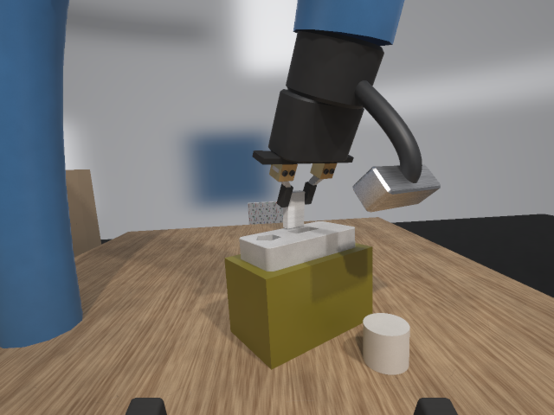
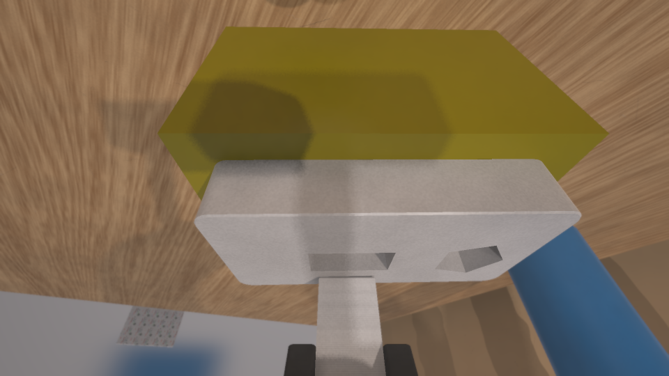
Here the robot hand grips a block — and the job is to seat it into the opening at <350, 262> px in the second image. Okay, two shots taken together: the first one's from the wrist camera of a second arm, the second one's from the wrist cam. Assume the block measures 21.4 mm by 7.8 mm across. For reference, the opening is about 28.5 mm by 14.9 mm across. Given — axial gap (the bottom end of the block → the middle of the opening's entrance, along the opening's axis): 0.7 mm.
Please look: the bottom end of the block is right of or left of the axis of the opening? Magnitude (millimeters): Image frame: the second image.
left, 1.9 mm

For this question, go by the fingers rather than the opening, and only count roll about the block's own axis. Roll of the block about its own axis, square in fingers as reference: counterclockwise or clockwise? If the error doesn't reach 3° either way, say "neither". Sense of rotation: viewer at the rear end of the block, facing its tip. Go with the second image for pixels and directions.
neither

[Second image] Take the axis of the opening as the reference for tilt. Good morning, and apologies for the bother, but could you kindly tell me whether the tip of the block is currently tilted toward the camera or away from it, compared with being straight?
Away

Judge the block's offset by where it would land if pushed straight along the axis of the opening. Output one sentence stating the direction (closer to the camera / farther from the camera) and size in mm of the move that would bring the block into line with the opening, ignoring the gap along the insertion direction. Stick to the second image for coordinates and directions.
Move it 16.2 mm closer to the camera.

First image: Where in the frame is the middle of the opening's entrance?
[303, 230]

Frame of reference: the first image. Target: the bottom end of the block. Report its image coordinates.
[293, 226]

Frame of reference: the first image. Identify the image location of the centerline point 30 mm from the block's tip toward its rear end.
[294, 198]

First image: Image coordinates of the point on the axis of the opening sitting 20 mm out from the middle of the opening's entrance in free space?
[302, 209]

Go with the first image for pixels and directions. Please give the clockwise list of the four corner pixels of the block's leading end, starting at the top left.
[283, 227], [298, 225], [302, 226], [287, 229]

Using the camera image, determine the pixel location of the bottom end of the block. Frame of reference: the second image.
[346, 280]

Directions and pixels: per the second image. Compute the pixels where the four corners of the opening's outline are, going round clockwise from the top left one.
[308, 253], [395, 252], [387, 269], [310, 271]

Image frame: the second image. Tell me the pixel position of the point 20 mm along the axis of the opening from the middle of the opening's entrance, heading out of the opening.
[355, 327]

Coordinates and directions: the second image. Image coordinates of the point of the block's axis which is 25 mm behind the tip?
[349, 355]

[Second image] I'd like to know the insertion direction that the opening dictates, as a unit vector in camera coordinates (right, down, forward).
[-0.03, -0.78, 0.63]

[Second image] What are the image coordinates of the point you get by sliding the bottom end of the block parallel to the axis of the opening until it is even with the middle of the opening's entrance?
[346, 279]

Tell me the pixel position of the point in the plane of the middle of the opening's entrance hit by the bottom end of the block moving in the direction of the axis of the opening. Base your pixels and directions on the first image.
[293, 227]

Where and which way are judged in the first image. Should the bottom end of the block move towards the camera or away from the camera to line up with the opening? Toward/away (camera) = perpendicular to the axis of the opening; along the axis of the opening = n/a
towards

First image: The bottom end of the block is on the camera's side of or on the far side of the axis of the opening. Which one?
far side

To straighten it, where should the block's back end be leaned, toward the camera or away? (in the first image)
It should be leaned away from the camera.
